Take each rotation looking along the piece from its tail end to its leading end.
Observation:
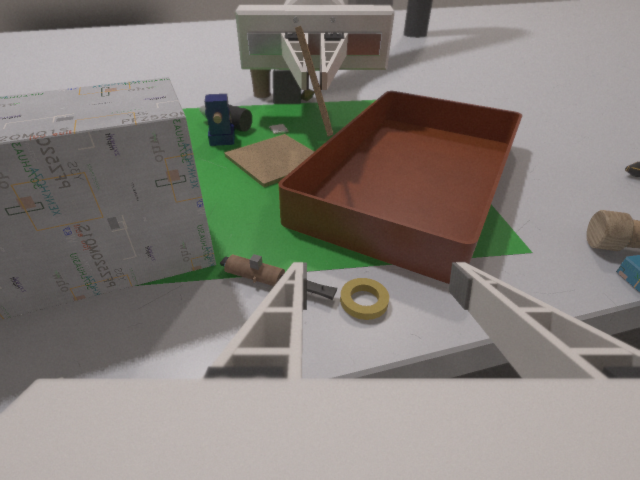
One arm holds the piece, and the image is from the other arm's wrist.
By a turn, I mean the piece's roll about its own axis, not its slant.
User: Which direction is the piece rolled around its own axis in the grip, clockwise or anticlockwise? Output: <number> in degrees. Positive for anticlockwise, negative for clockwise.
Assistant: -19
